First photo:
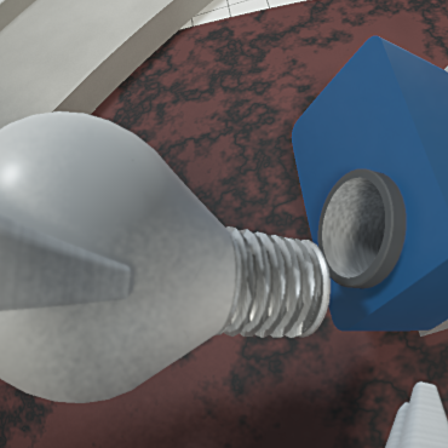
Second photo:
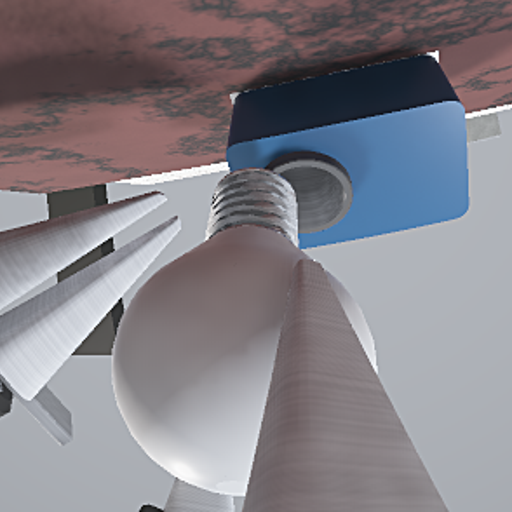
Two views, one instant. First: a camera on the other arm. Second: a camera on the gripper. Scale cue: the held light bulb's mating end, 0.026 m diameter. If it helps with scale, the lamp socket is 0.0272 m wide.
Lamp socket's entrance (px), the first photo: (351, 227)
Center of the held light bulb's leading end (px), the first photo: (303, 289)
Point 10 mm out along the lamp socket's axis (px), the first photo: (321, 221)
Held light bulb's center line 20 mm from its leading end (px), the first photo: (234, 282)
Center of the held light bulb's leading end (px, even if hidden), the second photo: (254, 198)
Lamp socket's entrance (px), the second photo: (304, 199)
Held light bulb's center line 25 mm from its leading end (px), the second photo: (250, 258)
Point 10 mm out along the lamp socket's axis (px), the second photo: (305, 219)
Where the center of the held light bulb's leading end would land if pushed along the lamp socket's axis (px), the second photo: (256, 177)
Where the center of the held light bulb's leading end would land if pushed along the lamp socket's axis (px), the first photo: (336, 291)
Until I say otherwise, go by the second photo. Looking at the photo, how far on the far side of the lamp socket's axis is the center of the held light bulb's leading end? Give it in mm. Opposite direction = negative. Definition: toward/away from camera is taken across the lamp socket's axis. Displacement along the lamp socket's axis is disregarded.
-9
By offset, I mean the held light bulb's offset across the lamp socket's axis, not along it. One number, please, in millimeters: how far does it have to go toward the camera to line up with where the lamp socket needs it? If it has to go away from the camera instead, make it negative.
-9 mm
